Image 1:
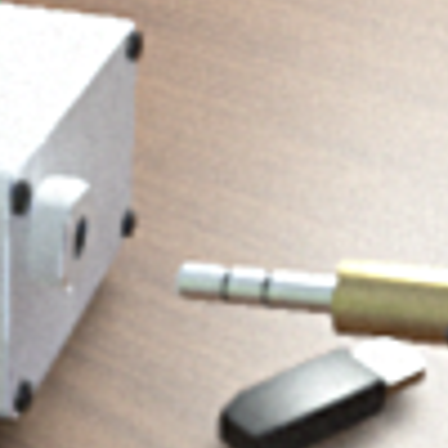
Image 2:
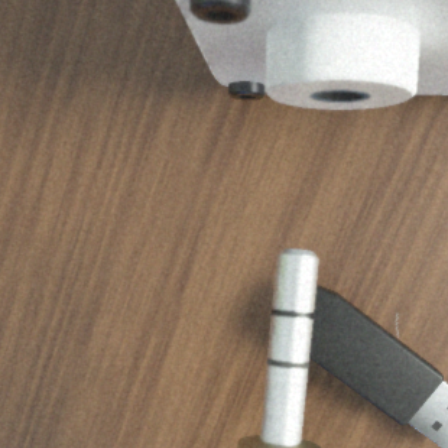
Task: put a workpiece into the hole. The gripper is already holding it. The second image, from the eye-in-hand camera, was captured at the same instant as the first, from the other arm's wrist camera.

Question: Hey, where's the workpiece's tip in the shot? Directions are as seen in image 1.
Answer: [180, 280]
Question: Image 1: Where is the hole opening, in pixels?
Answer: [79, 237]
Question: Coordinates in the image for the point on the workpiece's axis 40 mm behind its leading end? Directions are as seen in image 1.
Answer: [397, 304]
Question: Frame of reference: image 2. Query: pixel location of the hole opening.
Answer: [340, 96]
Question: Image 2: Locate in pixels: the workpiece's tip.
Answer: [298, 250]
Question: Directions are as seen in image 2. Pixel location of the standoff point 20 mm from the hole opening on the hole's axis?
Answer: [335, 243]
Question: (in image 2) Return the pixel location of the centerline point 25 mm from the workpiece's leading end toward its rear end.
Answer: [283, 413]
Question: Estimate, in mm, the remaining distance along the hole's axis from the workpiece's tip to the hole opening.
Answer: 21.2 mm
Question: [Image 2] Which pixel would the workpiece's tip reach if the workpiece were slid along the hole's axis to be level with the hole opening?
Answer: [301, 98]
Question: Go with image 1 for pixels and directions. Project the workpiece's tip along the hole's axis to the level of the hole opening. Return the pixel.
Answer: [70, 261]
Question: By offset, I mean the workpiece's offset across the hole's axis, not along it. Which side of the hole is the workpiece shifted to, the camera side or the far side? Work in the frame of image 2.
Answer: The far side, 1.9 mm.
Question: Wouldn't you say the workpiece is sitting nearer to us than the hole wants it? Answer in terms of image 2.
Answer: No
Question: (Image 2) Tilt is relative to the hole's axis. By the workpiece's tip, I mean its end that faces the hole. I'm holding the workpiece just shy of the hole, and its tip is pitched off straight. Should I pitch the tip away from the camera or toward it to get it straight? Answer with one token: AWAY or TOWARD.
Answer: TOWARD
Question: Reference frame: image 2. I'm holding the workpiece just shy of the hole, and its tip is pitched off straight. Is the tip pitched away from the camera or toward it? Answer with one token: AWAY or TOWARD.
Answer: AWAY
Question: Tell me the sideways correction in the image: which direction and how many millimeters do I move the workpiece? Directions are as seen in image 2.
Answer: Right, 5.5 mm
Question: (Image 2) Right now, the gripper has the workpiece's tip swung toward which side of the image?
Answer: Right
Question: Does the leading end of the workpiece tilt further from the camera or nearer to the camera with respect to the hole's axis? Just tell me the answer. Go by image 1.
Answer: Further
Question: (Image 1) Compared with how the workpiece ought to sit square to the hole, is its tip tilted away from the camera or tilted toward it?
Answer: Away from the camera
